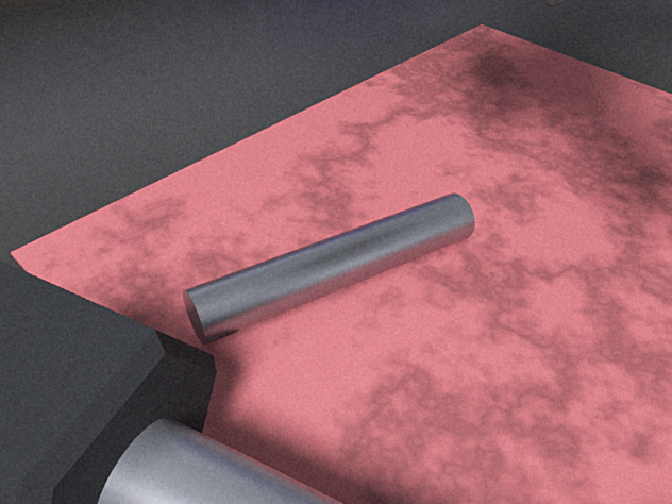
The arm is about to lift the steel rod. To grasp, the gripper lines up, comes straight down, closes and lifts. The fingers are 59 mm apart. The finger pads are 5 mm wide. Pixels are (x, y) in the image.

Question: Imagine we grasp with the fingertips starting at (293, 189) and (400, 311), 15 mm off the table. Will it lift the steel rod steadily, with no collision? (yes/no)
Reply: no
